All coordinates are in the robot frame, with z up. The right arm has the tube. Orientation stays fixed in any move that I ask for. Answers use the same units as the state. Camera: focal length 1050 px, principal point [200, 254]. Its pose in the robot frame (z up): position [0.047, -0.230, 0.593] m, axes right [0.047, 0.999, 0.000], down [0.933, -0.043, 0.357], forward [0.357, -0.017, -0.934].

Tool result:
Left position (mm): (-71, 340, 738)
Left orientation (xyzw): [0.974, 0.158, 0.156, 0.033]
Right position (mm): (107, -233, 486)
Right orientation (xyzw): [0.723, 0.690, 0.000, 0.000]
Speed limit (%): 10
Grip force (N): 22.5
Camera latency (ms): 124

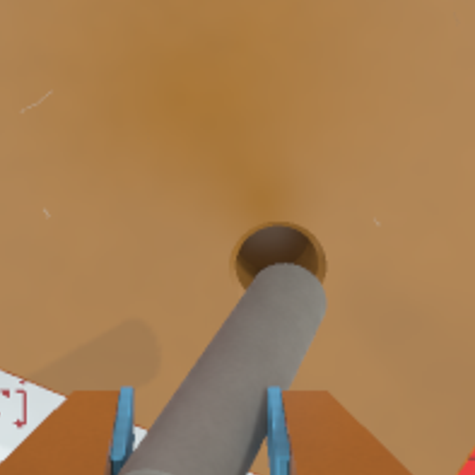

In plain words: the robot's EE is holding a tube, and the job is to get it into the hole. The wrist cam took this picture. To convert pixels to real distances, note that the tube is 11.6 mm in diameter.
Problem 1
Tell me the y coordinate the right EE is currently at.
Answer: -233
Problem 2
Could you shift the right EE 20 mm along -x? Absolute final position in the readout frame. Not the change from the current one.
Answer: (87, -233, 486)
